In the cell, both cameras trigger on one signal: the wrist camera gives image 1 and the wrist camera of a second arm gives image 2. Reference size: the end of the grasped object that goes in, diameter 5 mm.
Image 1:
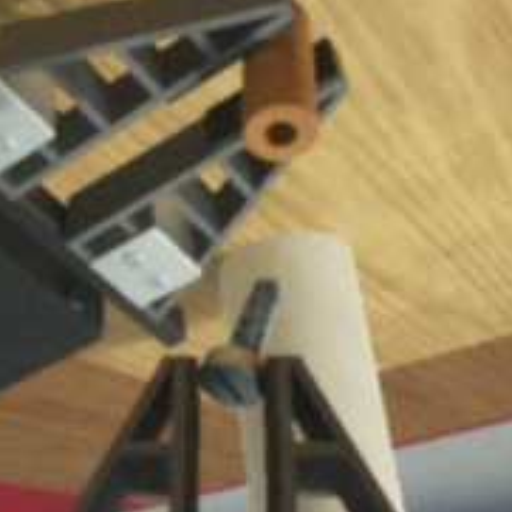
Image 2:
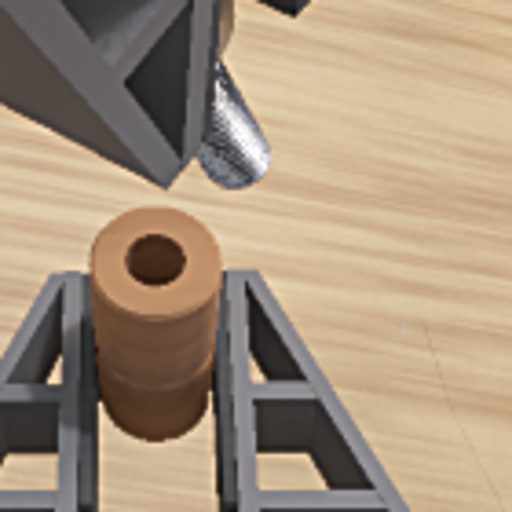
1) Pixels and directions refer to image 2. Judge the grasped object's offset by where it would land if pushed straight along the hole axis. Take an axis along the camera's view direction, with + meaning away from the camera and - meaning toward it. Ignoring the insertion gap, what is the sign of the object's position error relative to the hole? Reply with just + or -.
-
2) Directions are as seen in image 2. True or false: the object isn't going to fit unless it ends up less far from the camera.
False
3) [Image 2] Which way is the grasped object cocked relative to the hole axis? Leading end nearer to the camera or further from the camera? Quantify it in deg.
Further, 10°
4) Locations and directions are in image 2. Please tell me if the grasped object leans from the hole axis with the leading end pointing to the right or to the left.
Right
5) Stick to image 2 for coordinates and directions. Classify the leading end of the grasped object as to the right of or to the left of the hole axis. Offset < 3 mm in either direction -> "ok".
Right
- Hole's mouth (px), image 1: (280, 134)
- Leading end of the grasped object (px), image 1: (269, 289)
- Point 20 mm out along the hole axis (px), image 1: (285, 225)
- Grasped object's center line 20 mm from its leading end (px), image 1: (232, 376)
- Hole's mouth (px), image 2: (155, 260)
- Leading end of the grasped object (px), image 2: (238, 160)
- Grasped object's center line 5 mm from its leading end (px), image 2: (219, 129)
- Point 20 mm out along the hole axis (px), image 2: (155, 130)
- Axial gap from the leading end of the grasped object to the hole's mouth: 25 mm
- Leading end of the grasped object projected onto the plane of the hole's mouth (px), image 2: (222, 324)
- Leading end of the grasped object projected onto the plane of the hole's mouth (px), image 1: (264, 173)
